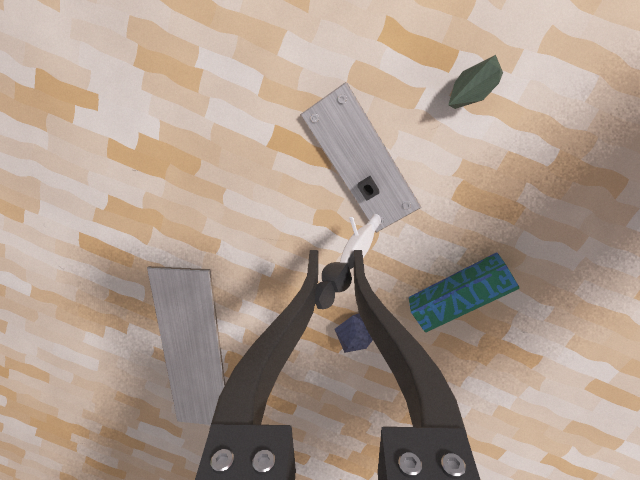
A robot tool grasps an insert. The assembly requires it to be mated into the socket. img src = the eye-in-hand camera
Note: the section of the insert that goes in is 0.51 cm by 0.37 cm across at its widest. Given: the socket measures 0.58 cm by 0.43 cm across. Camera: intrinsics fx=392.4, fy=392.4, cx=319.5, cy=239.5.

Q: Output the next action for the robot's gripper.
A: Tilt the insert's rear end 20° to the right and 16° toward the viewer, pivoting on its tip. Roll it 19° anticlockwise, as seen from its rear end. Move the insert 4 mm to the left and 6 mm toward the viewer. Then push it straight in.
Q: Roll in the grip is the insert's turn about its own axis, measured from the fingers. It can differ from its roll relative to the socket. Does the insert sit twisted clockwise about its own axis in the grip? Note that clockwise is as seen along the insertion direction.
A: No
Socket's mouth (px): [368, 190]
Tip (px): [376, 218]
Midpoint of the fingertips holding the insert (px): [335, 257]
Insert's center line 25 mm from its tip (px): [354, 251]
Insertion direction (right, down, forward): [0.13, -0.37, 0.92]
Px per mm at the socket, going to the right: 2.0
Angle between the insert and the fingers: 27°
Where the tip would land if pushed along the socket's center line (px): [376, 202]
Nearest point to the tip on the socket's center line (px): [367, 205]
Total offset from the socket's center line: 7 mm
